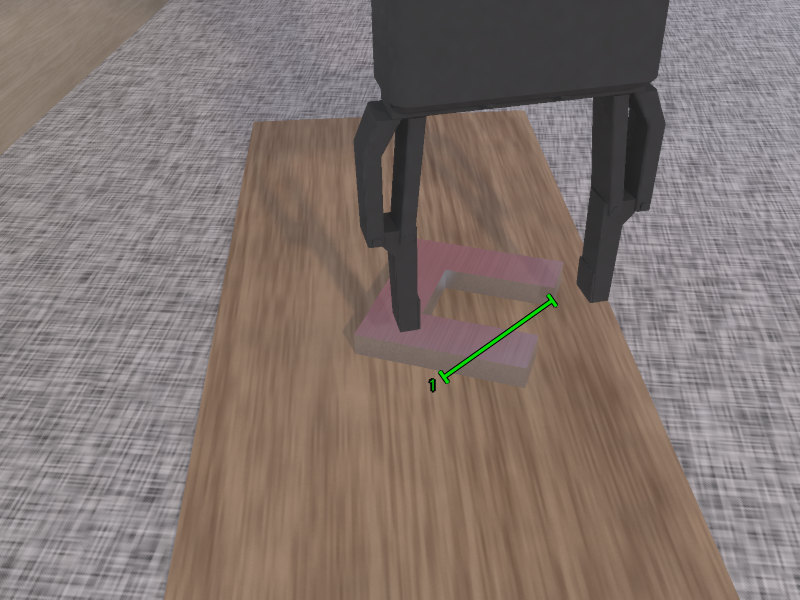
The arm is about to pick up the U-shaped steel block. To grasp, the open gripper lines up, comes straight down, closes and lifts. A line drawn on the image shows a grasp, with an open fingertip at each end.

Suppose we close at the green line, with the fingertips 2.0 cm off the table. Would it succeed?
No
